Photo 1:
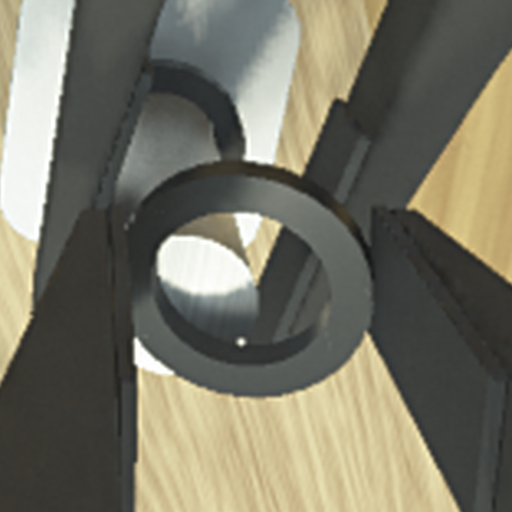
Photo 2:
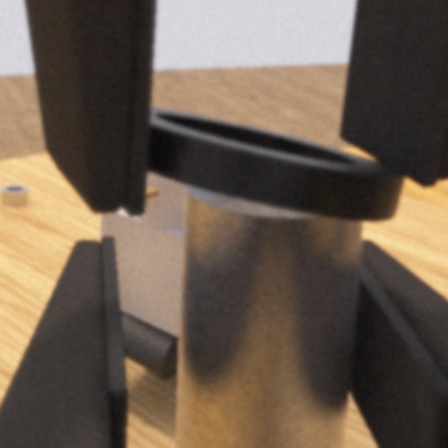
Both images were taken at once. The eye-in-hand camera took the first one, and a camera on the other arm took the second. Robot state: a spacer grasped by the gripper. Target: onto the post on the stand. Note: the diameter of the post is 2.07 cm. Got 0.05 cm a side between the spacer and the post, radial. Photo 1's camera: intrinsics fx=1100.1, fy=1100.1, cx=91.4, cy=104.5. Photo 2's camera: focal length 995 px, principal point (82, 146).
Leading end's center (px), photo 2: (244, 179)

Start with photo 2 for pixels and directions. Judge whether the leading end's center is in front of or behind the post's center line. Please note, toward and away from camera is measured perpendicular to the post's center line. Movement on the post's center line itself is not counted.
In front

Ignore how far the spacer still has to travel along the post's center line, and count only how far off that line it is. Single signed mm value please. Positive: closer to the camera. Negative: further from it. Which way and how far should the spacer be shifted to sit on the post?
-10.1
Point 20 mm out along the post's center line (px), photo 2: (284, 17)
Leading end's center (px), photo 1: (244, 271)
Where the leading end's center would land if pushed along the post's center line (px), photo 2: (242, 214)
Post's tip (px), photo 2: (273, 188)
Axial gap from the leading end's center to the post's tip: 3.9 mm

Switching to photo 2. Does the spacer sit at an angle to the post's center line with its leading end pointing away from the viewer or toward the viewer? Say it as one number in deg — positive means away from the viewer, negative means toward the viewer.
-10
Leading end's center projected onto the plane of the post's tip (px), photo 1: (240, 256)
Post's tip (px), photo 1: (179, 306)

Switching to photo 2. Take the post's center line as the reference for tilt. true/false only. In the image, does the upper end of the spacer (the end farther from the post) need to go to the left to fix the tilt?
true

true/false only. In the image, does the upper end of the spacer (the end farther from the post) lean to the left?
false

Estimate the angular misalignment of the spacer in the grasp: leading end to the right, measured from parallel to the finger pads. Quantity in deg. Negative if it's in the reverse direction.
-14
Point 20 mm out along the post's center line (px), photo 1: (192, 398)

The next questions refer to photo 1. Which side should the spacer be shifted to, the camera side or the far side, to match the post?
The far side, 5.6 mm.

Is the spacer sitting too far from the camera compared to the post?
No
